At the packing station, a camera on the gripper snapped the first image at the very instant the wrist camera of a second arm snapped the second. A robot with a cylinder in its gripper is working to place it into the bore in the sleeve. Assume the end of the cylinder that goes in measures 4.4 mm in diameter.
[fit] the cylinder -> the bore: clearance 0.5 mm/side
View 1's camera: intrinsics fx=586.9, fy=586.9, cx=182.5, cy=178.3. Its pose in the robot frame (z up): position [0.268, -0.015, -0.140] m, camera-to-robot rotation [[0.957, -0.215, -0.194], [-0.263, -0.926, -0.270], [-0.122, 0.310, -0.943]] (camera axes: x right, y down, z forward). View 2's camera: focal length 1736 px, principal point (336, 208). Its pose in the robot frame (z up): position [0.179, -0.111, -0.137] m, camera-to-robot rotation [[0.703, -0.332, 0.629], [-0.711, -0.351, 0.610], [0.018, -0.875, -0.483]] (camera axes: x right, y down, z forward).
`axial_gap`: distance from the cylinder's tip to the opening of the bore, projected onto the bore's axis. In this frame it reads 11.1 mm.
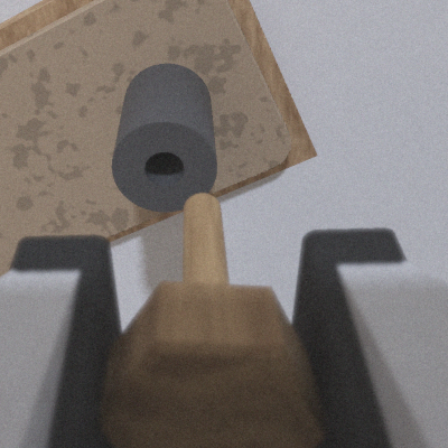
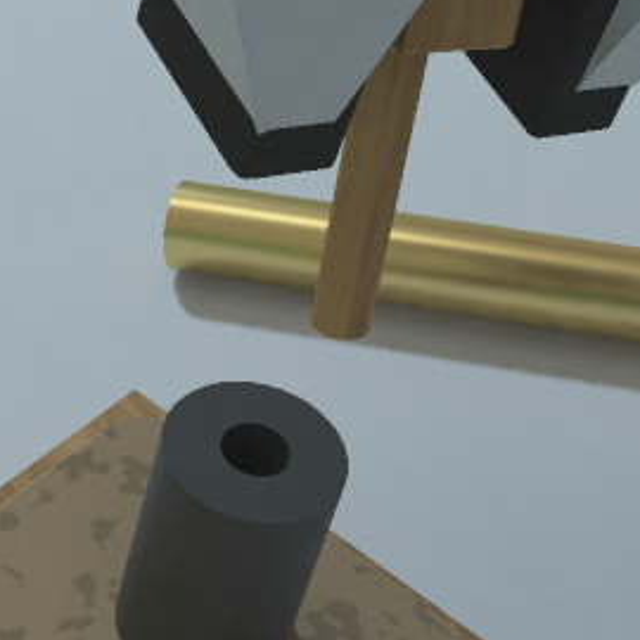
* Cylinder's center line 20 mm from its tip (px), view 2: (389, 78)
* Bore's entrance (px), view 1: (164, 169)
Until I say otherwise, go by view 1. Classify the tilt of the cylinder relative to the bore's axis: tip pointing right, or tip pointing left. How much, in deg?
Right, 1°
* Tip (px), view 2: (340, 322)
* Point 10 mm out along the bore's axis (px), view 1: (162, 212)
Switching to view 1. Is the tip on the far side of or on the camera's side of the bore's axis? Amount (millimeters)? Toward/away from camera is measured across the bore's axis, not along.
Camera's side, 1 mm
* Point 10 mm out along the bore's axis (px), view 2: (286, 353)
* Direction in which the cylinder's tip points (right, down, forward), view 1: [0.01, -0.40, 0.92]
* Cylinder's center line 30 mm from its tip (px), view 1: (211, 399)
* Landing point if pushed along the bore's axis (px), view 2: (304, 427)
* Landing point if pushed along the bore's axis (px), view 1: (199, 162)
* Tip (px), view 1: (202, 210)
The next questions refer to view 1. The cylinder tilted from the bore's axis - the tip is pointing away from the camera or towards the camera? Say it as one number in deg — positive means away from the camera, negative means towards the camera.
9
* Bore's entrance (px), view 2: (255, 449)
